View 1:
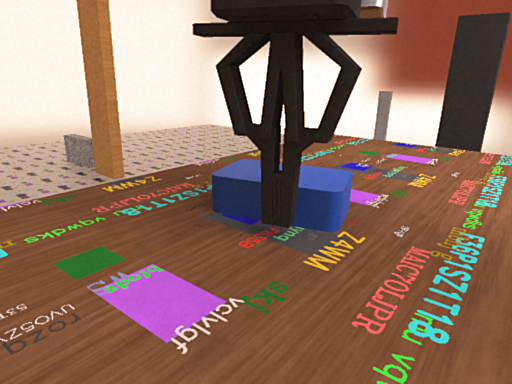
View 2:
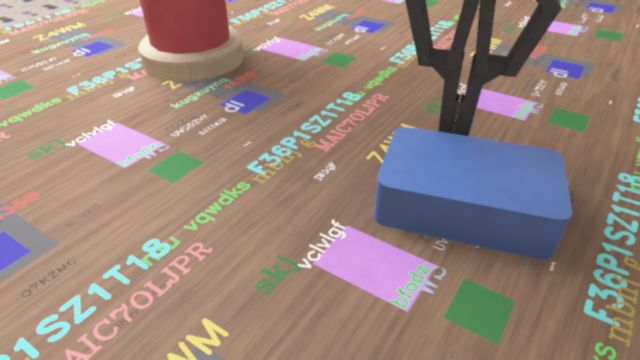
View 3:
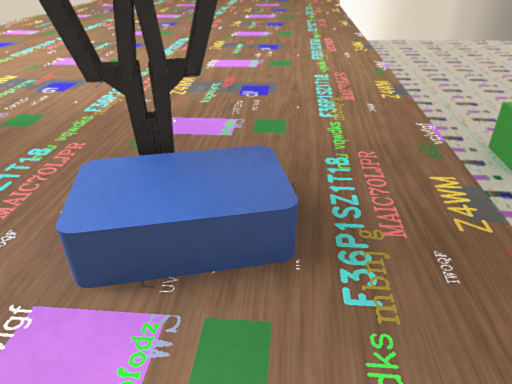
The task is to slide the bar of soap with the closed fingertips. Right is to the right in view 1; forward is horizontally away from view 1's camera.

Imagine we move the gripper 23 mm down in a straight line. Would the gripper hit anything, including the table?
Yes
